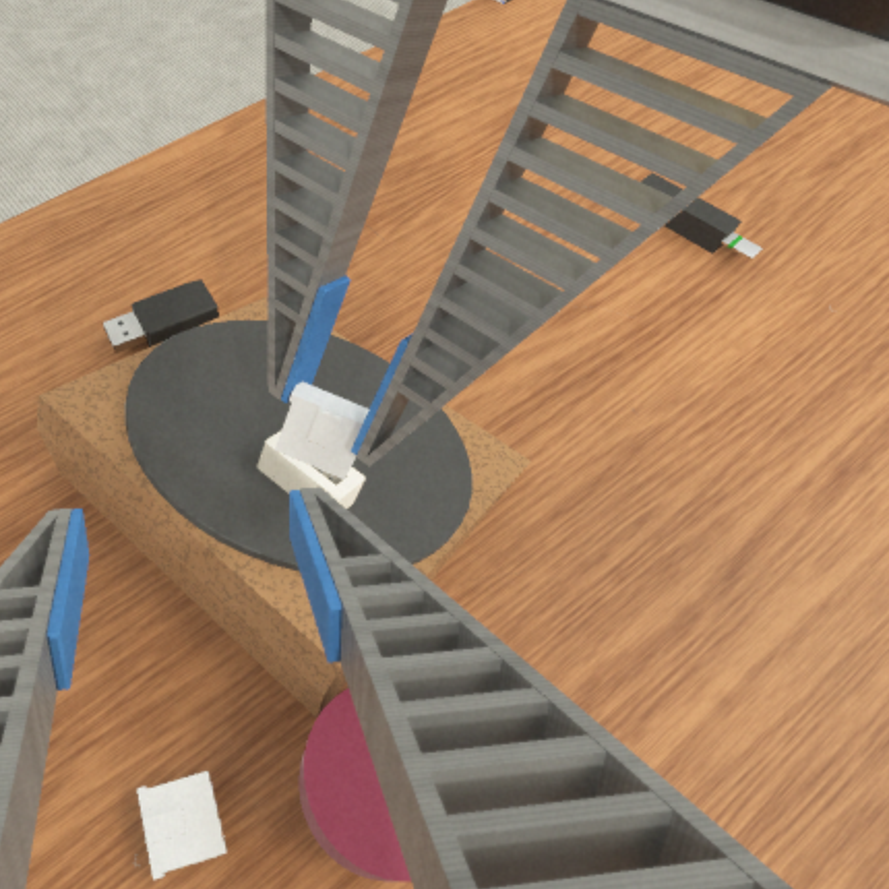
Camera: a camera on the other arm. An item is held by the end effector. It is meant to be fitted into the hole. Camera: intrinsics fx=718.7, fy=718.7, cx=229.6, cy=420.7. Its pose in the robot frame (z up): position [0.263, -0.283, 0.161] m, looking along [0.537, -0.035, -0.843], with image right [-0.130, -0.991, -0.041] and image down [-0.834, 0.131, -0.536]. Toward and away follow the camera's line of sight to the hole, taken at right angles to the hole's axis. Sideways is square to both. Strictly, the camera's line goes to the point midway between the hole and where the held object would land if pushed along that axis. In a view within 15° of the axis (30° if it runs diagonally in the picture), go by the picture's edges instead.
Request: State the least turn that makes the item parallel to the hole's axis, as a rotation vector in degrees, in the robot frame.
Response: [0, 0, 0]

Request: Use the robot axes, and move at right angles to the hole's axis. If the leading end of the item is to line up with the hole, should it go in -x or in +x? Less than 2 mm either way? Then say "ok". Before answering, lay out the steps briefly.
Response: Move right ≈ 0.8 mm, along [-0.51, -0.85, -0.14]
Move away from the camera ≈ 10.7 mm, along [0.83, -0.44, -0.34]
x: 0.8 × -0.51 + 10.7 × 0.83 = 8.5 mm
Answer: +x

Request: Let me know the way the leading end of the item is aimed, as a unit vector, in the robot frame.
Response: [-0.23, 0.29, -0.93]

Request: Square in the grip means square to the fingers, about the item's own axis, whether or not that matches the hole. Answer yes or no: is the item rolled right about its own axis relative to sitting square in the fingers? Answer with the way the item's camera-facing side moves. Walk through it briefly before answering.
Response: Across its leading end, its midline runs from [277, 444] to [347, 473]
Square in the fingers, that would run from [284, 437] to [341, 481]
So it's rolled about 21° right
Answer: Yes

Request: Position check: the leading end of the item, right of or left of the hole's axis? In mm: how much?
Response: Left, 0.8 mm

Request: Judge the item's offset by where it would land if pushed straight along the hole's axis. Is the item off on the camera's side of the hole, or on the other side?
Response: the camera's side

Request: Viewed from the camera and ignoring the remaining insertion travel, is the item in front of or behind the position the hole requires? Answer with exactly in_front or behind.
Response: in_front

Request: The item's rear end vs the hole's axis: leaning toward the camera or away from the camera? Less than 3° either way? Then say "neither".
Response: neither

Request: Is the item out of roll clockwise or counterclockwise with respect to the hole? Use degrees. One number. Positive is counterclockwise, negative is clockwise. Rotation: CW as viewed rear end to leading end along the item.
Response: 21
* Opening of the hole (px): [315, 459]
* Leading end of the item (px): [312, 458]
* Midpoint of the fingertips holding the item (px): [329, 419]
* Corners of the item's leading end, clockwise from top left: [281, 437], [349, 466], [344, 480], [274, 450]
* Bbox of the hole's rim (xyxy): [282, 435, 348, 485]
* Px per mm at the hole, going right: 3.9
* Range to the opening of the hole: 18.9 cm
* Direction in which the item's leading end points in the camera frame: [-0.22, 0.73, 0.65]
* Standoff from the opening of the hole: 9.3 mm
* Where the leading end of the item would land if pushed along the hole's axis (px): [301, 484]
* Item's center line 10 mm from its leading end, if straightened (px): [324, 428]
